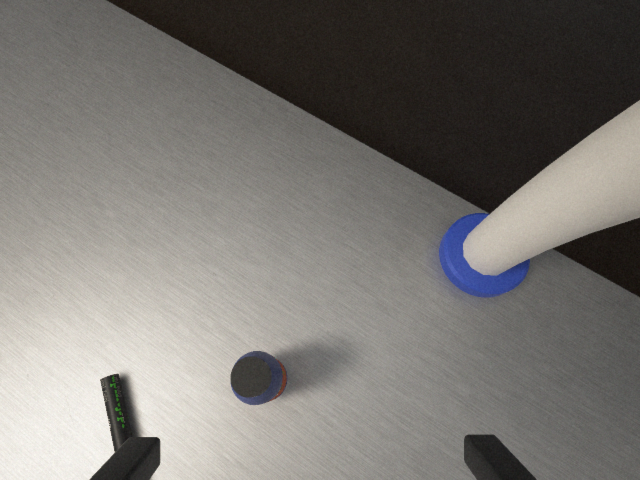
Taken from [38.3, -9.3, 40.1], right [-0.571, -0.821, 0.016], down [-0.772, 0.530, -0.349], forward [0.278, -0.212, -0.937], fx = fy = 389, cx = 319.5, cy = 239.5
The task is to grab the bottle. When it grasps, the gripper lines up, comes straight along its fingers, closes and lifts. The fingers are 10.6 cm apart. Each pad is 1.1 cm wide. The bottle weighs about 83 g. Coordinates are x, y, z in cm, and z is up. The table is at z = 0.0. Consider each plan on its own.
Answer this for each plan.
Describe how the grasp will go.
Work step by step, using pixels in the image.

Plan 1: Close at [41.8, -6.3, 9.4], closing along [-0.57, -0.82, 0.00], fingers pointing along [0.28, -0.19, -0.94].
Open fingertips: [181, 368] and [323, 368]
Their height above the table: 9.4 cm
Way in: clear.
The fingers overlap it by 1.5 cm from their tips.
Width at the pads: 2.7 cm
Once gripped, the pads press on it head-on.
Weight: about 83 g
Center of mass: [260, 378]
The pads can hold that.
Answer: It's held firmly, and lifts cleanly.

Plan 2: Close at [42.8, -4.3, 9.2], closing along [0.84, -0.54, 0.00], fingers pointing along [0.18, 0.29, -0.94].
Open fingertips: [226, 303] and [219, 453]
Their height above the table: 9.2 cm
Way in: clear.
The fingers overlap it by 1.6 cm from their tips.
They only catch its edge, so the first finger pushes it aside.
Answer: A finger catches its edge, and pushes it aside.

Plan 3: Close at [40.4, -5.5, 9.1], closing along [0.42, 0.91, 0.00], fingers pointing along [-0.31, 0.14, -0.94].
Open fingertips: [181, 405] and [324, 379]
Their height above the table: 9.1 cm
Way in: clear.
The fingers overlap it by 1.7 cm from their tips.
Width at the pads: 2.7 cm
Once gripped, the pads press on it about 5° from head-on.
Weight: about 83 g
Center of mass: [260, 378]
The pads can hold that.
Answer: It's held firmly, and lifts cleanly.

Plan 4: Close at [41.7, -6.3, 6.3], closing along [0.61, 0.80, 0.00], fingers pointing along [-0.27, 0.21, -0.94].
Open fingertips: [194, 368] and [322, 373]
Their height above the table: 6.3 cm
Way in: clear.
The fingers overlap it by 3.9 cm from their tips.
Width at the pads: 3.9 cm
Once gripped, the pads press on it about 5° from head-on.
Weight: about 83 g
Center of mass: [260, 378]
The pads can hold that.
Answer: It's held firmly, and lifts cleanly.

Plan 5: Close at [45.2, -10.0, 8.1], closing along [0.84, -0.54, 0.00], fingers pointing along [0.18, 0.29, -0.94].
Open fingertips: [272, 246] and [271, 375]
Their height above the table: 8.1 cm
Way in: a finger hits the bottle at [270, 377].
Answer: A finger hits the bottle on the way in.

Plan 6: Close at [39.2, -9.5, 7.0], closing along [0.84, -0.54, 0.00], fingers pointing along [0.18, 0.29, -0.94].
Open fingertips: [306, 307] and [310, 447]
Their height above the table: 7.0 cm
Way in: clear.
Between the pads: nothing. They close 2.0 cm to the side of it.
Answer: The fingers miss it, and close on air.
